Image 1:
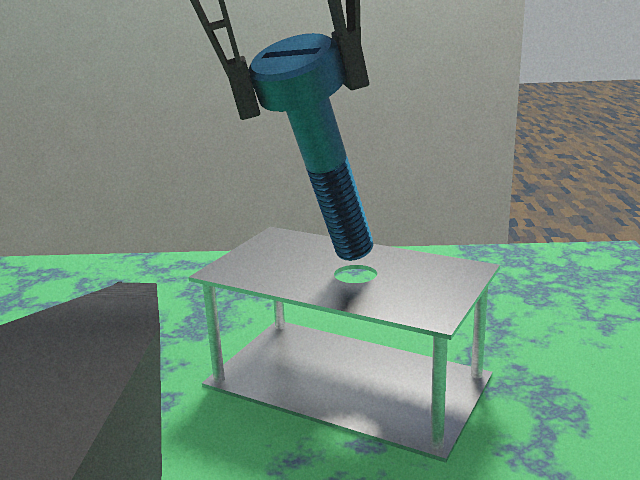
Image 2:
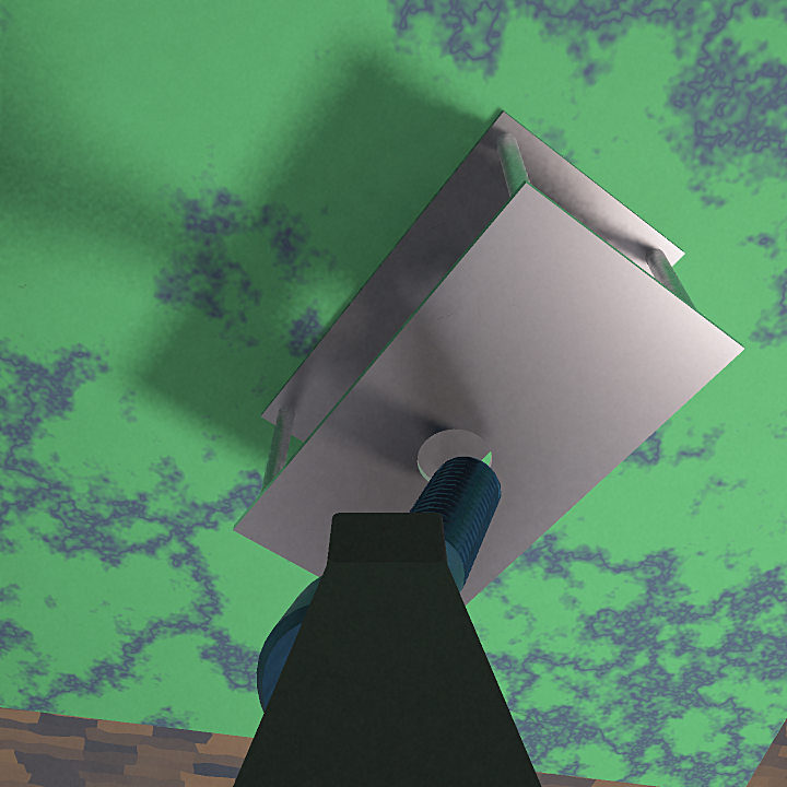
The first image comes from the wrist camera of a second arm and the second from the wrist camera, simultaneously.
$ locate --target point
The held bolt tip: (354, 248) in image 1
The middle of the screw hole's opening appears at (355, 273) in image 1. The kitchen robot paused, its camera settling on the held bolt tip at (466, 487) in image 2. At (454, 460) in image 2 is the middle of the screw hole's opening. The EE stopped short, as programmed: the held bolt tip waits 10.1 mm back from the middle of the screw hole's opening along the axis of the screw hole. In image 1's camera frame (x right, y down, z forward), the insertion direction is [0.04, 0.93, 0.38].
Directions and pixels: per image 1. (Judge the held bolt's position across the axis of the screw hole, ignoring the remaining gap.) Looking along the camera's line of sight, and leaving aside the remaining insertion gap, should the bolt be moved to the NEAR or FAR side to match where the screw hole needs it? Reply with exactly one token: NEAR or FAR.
NEAR
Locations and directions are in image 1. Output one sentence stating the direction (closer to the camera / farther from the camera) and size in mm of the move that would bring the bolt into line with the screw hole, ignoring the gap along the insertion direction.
Move it 2.4 mm closer to the camera.
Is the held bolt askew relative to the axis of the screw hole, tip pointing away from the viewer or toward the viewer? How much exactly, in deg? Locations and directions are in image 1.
17 degrees away
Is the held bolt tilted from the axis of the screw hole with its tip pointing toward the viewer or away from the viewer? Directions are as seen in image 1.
away
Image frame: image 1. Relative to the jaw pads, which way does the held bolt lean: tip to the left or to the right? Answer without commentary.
right
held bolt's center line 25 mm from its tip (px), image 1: (338, 199)
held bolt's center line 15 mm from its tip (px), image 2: (453, 512)
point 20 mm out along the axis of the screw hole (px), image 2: (458, 514)
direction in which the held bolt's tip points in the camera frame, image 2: [0.27, -0.26, 0.93]
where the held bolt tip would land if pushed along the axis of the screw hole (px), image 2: (464, 461)
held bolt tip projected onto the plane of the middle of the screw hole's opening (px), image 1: (355, 271)
